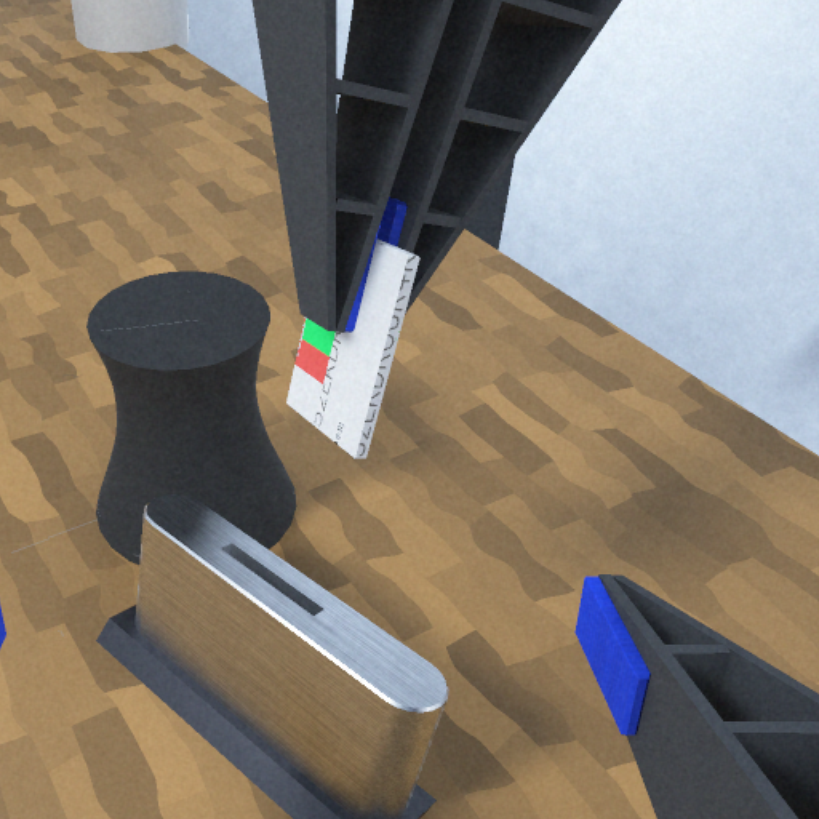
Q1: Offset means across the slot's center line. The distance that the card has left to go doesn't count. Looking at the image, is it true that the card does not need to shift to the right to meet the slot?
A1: Yes
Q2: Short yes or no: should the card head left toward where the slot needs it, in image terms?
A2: Yes
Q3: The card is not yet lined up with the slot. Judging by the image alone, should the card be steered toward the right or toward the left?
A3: Toward the left
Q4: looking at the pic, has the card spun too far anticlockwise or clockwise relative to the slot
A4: clockwise
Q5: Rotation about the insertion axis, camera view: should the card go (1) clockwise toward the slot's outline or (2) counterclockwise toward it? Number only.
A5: 2
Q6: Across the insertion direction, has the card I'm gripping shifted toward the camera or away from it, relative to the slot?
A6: It has shifted toward the camera.
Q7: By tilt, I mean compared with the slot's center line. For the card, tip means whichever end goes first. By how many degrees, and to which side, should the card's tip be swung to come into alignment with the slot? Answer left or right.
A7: 2 degrees, right
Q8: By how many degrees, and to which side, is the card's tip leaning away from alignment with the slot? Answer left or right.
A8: 2 degrees, left
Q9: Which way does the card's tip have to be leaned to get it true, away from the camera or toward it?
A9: Away
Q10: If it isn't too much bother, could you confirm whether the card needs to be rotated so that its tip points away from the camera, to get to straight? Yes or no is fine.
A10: Yes
